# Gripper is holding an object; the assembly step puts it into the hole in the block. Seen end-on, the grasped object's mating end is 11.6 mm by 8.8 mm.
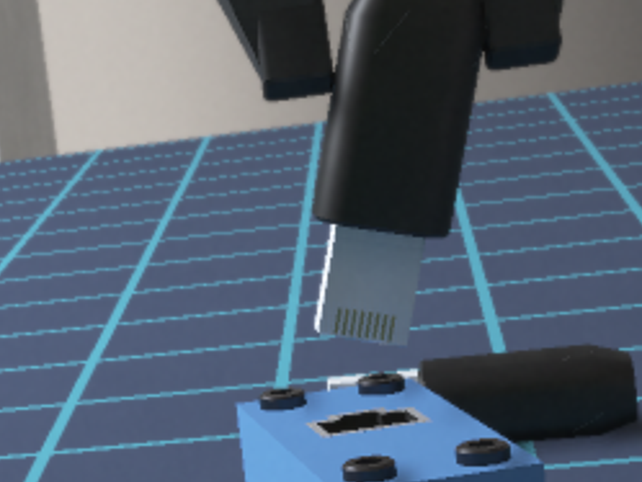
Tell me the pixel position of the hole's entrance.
(367, 422)
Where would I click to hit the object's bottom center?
(359, 337)
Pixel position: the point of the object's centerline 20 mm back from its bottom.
(385, 189)
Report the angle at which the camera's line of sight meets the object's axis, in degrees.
82
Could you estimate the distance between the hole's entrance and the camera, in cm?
33.3 cm
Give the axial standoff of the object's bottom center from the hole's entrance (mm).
11.0
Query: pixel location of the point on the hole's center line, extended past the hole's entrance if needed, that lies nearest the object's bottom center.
(358, 341)
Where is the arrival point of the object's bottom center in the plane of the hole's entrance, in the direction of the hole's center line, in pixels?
(368, 416)
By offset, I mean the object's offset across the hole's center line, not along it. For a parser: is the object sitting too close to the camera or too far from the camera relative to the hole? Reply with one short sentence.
It is too far from the camera.
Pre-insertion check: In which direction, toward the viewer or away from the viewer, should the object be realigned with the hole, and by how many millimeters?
Toward the viewer, 3.1 mm
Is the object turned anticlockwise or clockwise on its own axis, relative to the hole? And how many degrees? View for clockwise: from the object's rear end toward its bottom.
10° clockwise
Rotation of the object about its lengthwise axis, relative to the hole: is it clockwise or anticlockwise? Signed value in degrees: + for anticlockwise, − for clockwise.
-10
